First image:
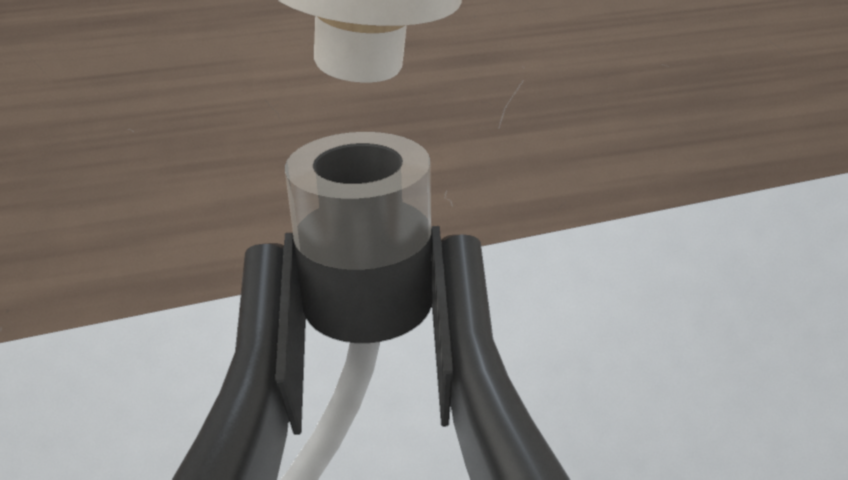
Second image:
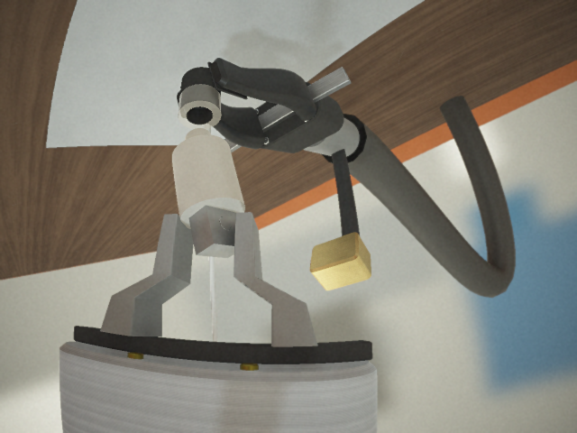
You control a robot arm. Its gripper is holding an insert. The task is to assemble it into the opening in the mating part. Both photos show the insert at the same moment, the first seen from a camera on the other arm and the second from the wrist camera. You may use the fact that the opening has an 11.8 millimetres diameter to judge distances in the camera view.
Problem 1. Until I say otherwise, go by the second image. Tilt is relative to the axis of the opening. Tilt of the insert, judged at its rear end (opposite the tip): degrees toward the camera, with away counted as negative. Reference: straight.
3°

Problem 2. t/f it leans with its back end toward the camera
true

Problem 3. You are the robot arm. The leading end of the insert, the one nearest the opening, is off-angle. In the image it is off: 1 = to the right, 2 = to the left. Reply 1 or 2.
2

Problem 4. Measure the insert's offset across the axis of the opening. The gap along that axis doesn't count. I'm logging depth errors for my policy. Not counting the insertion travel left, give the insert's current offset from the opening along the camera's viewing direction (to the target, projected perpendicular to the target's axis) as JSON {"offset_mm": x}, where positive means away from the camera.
{"offset_mm": -1.5}

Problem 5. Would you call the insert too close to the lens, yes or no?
Yes
